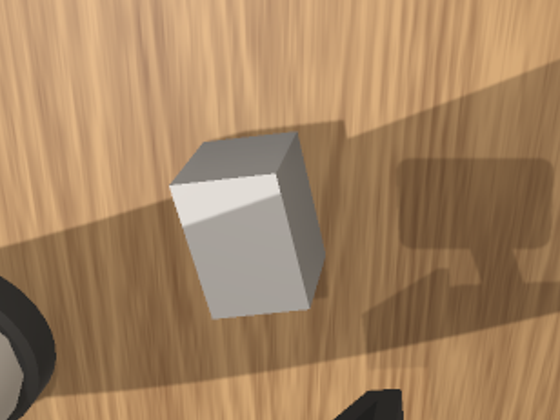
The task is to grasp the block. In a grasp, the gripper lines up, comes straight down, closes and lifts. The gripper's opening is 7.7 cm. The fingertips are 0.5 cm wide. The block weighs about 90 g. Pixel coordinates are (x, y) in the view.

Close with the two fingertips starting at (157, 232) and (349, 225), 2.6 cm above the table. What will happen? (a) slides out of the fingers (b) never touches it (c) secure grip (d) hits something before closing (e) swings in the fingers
c
